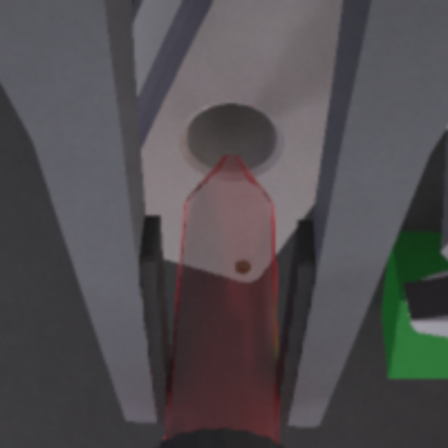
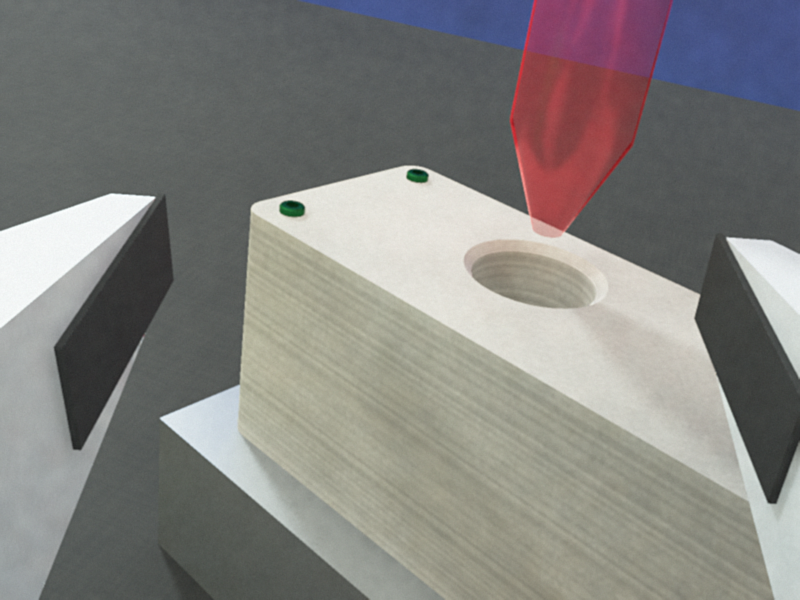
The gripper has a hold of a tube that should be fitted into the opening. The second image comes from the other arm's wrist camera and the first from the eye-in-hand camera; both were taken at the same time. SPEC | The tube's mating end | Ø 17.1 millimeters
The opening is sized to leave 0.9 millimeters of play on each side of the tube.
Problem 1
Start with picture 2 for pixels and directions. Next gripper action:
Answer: It's lined up and straight, so guide it straight in.
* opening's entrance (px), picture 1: (231, 143)
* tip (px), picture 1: (230, 161)
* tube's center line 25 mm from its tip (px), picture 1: (227, 248)
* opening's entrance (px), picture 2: (535, 271)
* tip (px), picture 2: (547, 231)
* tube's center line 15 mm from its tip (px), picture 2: (570, 132)
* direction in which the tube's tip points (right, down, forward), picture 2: [-0.14, 0.87, 0.47]
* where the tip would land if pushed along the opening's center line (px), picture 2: (537, 272)
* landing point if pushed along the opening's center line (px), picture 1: (231, 142)
